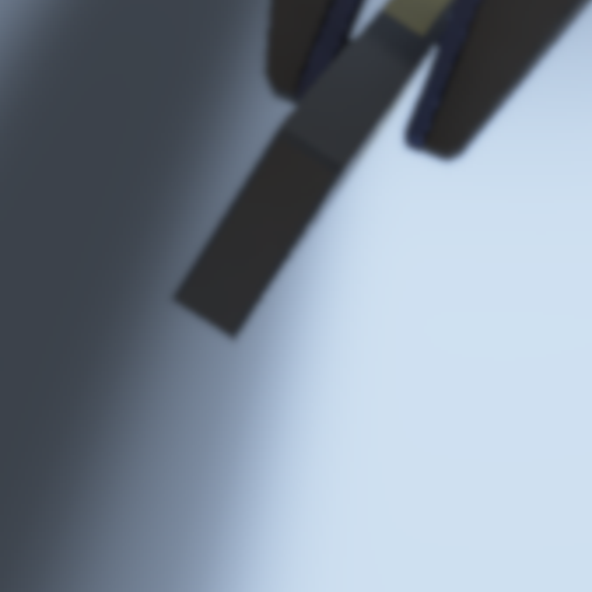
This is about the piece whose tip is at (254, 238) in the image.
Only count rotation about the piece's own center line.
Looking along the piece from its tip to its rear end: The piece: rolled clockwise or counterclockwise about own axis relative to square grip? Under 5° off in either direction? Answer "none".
clockwise
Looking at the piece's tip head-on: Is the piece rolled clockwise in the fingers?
yes
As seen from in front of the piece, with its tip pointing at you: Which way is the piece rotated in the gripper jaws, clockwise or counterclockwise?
clockwise
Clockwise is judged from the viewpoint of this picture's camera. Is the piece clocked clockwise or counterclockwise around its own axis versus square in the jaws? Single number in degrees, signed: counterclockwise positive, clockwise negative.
-14
